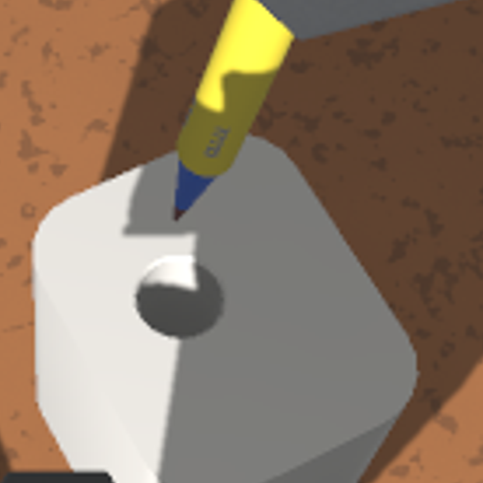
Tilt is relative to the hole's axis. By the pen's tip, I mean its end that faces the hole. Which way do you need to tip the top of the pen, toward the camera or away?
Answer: toward
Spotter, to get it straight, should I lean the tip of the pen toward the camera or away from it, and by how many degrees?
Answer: Away from the camera, 2.0°
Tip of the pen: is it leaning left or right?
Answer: Left.
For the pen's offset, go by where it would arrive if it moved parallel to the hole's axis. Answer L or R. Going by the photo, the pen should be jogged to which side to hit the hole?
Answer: R
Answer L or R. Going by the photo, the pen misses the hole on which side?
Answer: L
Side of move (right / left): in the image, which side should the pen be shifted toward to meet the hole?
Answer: Right
